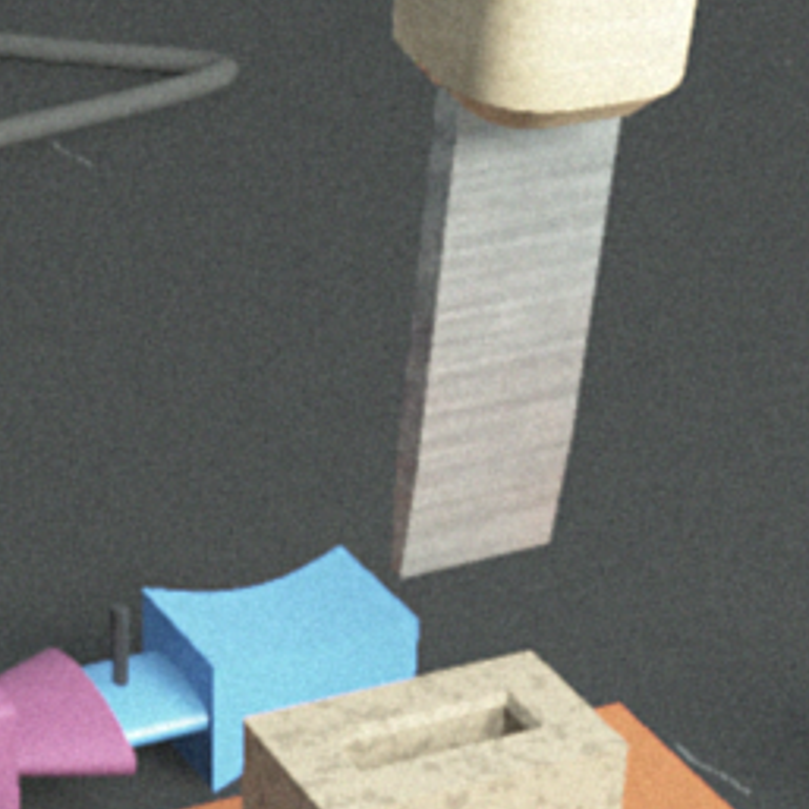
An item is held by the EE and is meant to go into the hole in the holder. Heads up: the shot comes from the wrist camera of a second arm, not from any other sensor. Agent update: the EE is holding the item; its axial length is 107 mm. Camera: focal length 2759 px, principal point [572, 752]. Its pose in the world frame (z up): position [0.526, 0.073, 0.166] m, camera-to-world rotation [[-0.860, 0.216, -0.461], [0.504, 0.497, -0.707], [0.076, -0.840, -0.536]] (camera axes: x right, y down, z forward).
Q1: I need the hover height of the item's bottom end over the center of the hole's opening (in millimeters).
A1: 10.2

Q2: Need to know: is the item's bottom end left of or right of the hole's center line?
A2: Right

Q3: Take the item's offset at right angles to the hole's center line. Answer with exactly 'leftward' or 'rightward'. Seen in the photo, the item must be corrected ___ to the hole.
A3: leftward

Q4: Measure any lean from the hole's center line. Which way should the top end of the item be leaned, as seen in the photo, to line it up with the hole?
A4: Left

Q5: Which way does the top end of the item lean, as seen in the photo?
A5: Right

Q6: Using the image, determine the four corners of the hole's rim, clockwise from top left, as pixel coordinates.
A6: [336, 737], [505, 697], [532, 724], [362, 765]

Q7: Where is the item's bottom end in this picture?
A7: [470, 555]

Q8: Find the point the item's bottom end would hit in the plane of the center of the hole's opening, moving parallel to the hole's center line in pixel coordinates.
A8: [461, 696]

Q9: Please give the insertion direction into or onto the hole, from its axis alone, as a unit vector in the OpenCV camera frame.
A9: [-0.08, 0.84, 0.54]

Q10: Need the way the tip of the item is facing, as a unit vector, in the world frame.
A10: [0.00, -0.10, -0.99]

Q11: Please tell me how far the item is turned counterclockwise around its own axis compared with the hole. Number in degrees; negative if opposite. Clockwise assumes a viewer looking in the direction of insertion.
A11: 3

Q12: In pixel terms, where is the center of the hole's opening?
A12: [435, 730]

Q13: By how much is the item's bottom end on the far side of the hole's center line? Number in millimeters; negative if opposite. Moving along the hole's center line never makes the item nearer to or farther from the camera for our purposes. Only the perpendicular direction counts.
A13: 4.2

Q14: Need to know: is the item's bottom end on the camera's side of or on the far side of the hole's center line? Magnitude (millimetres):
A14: 4.2 mm to the far side

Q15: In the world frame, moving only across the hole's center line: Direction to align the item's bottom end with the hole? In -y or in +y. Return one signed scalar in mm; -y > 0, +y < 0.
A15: -2.9

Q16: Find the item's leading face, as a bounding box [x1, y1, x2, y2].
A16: [390, 532, 548, 578]

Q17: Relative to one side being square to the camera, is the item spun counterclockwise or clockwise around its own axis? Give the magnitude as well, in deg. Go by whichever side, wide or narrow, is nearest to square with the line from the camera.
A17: 35° counterclockwise

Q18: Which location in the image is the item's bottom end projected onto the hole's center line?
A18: [444, 587]

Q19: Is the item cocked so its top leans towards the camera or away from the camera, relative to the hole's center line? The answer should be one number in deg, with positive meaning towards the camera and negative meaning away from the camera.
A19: 5

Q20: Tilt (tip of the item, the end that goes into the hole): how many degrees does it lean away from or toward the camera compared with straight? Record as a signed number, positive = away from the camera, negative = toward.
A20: 5°
